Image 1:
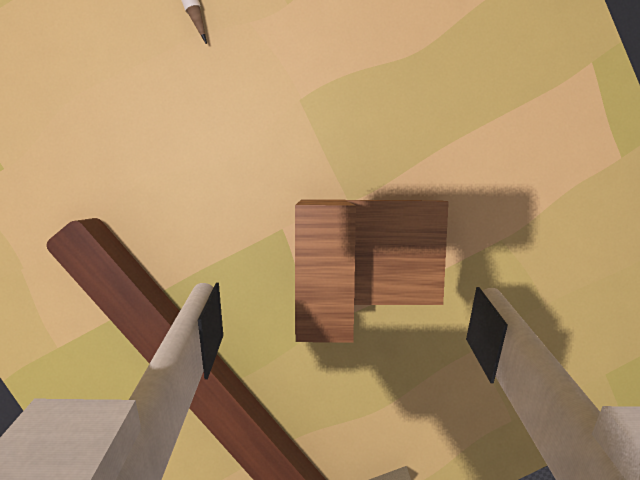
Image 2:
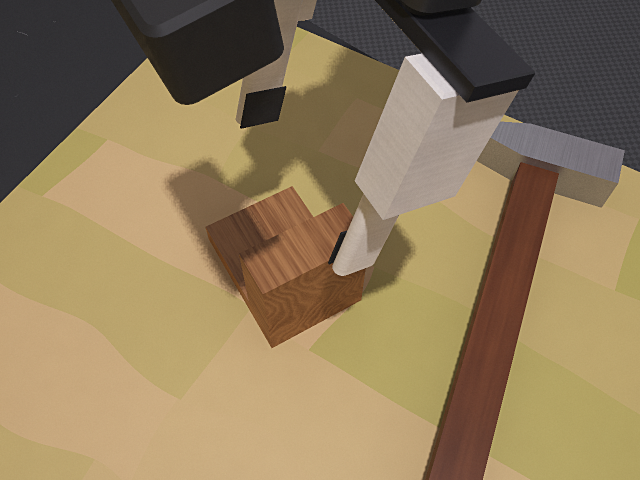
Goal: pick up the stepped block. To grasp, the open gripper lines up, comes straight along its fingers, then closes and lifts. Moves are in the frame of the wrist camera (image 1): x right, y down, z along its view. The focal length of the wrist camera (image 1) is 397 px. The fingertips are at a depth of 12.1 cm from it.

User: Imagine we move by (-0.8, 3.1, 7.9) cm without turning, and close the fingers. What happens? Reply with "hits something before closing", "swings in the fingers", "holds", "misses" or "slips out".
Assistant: misses

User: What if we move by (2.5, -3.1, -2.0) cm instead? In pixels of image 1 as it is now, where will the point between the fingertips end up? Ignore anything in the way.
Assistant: (451, 204)

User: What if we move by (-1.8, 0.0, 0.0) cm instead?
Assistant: (286, 311)
